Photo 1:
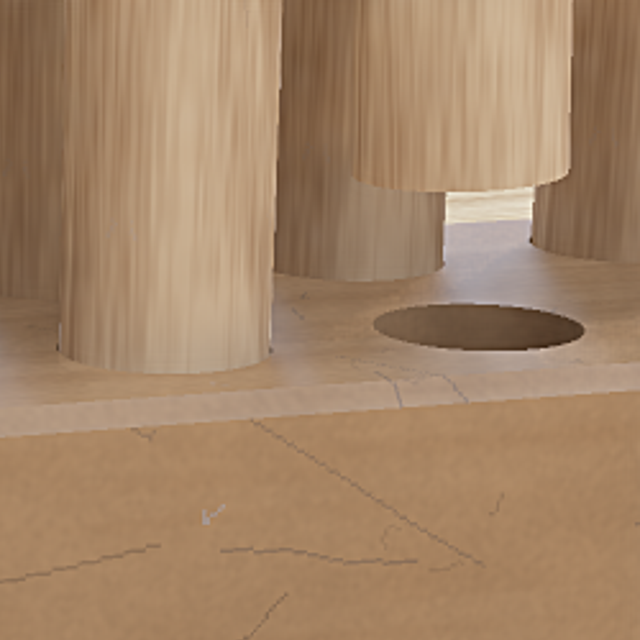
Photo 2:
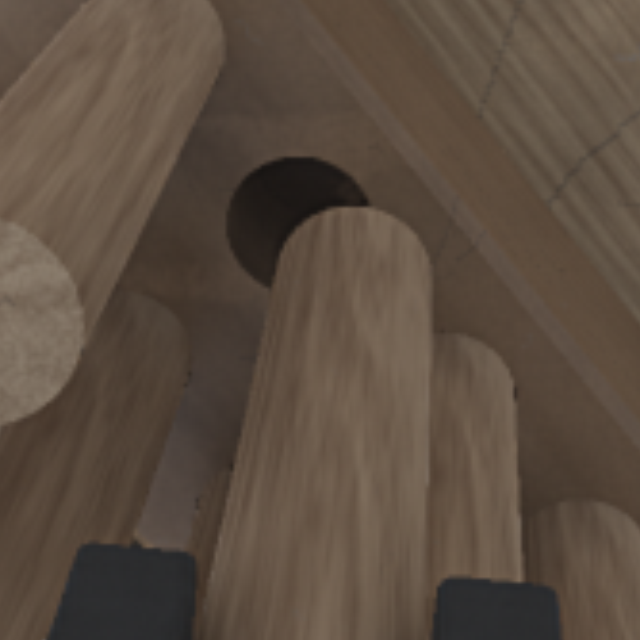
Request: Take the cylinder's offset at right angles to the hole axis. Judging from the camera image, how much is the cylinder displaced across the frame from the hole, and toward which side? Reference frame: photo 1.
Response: 2 mm toward the left

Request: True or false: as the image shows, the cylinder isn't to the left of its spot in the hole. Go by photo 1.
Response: False

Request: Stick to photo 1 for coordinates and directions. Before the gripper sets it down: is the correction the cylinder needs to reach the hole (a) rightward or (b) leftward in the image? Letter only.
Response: a

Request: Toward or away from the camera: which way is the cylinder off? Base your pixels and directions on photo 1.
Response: Toward the camera

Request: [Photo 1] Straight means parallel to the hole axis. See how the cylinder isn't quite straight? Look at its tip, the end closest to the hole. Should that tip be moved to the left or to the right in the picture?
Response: Left

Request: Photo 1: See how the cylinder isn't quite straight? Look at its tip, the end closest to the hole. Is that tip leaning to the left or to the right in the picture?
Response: Right
